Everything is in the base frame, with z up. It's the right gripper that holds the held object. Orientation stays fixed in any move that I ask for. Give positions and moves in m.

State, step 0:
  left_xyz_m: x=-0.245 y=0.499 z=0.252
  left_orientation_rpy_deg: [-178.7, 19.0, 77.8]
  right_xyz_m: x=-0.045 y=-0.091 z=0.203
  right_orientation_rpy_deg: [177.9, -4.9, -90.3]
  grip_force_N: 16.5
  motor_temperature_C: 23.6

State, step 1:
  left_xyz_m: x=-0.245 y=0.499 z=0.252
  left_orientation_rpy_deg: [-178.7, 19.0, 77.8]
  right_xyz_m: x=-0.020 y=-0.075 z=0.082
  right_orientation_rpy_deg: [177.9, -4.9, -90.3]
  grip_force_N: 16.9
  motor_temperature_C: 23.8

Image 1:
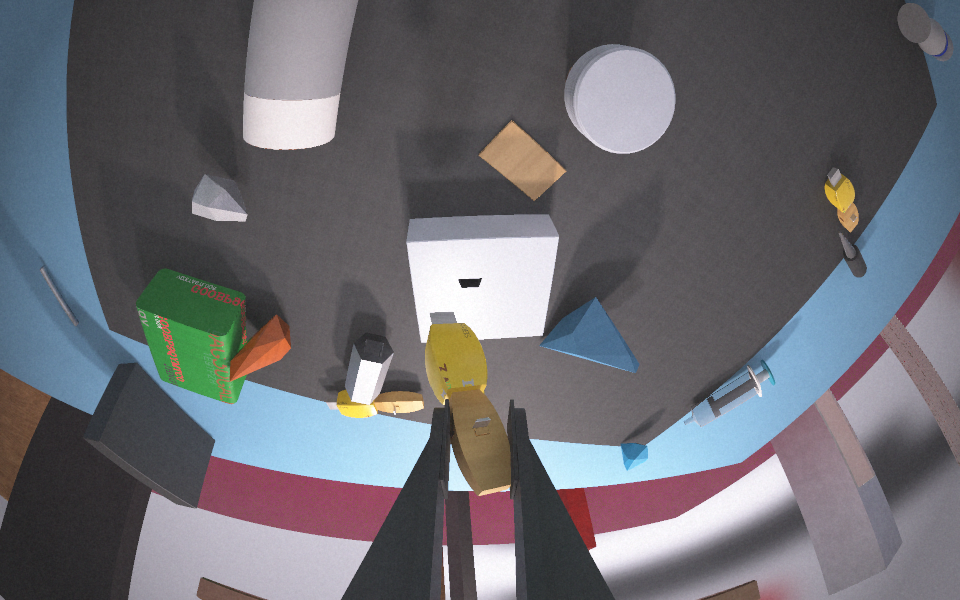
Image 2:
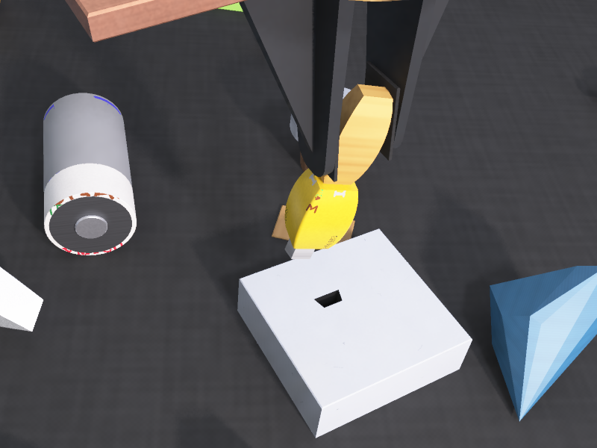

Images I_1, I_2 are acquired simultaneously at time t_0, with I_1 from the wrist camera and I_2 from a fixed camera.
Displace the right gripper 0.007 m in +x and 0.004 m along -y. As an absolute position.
x=-0.013 y=-0.079 z=0.082
